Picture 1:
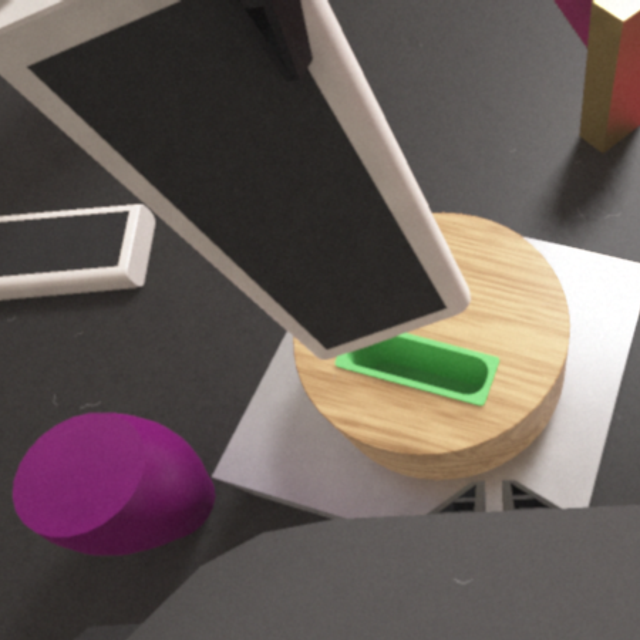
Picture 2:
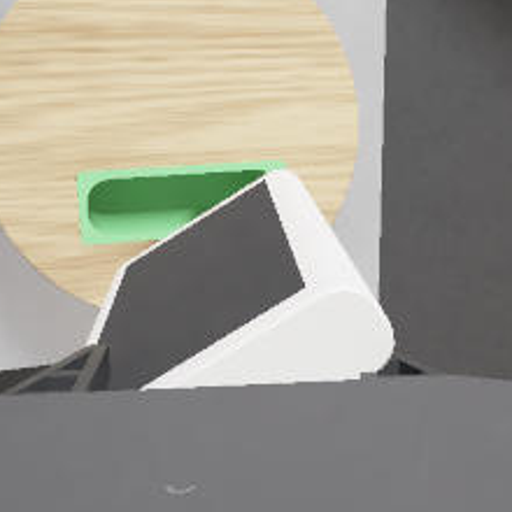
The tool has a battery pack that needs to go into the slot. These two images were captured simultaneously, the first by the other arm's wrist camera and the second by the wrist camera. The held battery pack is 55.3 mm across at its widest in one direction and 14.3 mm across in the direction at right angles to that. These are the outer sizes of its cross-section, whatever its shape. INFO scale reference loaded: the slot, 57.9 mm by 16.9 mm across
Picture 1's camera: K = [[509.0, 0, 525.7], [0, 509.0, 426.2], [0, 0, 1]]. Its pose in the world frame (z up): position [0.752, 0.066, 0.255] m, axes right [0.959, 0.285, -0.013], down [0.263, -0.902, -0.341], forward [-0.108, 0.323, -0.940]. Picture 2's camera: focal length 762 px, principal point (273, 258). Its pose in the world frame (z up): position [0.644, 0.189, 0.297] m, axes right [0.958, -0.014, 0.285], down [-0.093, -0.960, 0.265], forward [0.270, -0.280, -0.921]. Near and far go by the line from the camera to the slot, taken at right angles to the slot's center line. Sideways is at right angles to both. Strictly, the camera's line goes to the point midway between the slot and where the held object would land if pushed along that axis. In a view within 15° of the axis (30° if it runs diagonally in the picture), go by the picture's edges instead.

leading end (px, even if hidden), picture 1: (391, 321)
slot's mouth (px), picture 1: (417, 361)
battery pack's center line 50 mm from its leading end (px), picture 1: (297, 200)
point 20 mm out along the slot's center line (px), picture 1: (405, 335)
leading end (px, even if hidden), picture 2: (211, 240)
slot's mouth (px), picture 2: (186, 202)
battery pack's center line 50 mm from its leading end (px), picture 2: (210, 304)
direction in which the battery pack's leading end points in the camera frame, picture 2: [-0.08, -0.27, 0.96]
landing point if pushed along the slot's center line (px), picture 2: (187, 212)
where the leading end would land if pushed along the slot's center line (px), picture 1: (414, 368)
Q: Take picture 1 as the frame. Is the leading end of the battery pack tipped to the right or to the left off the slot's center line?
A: right
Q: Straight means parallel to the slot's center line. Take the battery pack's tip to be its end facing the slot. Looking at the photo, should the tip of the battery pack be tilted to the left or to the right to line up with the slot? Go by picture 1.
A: To the left.
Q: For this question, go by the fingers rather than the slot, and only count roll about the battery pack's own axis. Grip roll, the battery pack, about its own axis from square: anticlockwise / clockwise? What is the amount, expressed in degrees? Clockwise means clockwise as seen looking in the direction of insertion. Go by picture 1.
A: anticlockwise, 31°
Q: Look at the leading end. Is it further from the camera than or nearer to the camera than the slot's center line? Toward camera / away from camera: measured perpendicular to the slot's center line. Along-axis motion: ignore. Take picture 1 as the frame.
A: nearer
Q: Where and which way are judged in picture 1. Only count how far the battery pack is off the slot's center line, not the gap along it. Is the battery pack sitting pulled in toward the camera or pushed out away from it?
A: Pulled in toward the camera, 2 mm.
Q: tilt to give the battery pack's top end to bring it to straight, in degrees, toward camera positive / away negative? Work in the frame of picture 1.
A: +9°
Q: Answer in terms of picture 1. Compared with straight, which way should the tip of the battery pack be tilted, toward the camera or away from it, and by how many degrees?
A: Away from the camera, 9°
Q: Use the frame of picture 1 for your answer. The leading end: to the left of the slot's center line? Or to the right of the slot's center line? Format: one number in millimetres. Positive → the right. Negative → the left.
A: -2
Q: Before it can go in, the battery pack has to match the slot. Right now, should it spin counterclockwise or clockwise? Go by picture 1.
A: clockwise
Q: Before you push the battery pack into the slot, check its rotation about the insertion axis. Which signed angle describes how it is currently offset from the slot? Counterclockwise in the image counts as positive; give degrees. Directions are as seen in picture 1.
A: +31°
